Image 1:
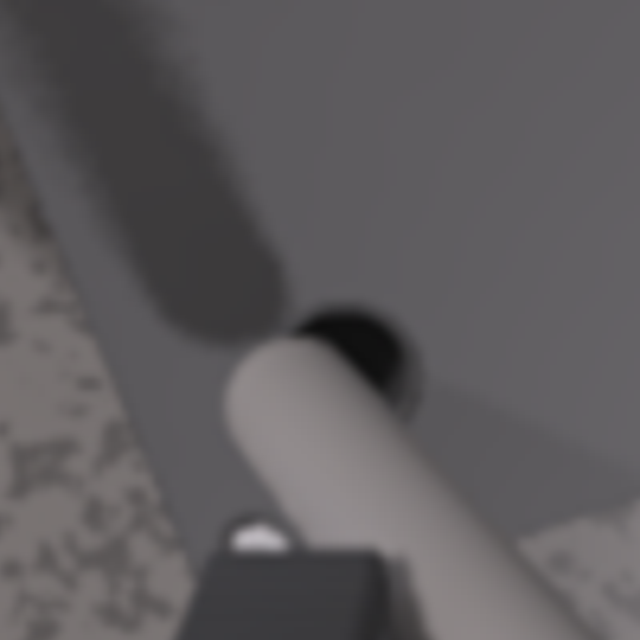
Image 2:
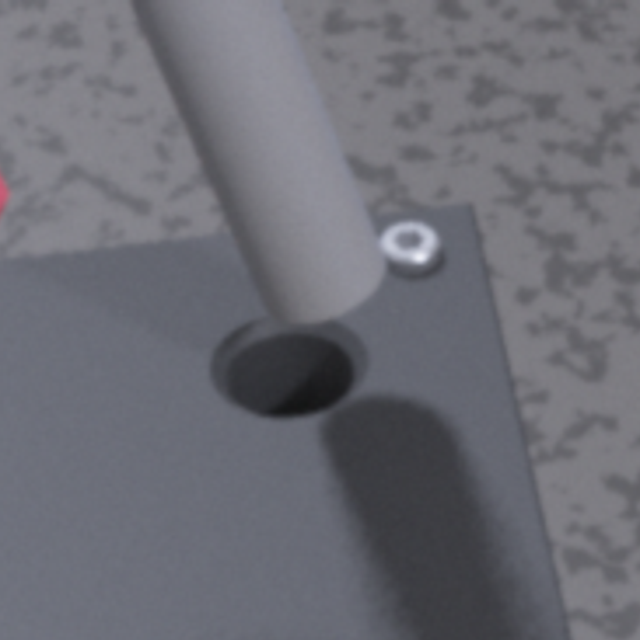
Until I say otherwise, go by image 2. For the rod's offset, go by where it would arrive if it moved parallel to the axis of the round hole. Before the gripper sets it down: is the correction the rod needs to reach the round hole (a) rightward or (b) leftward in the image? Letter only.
b

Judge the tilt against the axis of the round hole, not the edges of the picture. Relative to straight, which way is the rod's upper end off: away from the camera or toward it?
Its upper end is off away from the camera.

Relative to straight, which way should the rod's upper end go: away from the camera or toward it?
Its upper end should go toward the camera.

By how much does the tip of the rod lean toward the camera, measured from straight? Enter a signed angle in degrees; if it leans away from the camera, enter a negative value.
4°

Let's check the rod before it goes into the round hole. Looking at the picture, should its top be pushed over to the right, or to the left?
Right

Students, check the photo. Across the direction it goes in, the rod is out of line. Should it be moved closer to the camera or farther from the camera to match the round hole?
Farther

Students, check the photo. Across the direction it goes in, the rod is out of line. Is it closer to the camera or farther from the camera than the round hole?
Closer
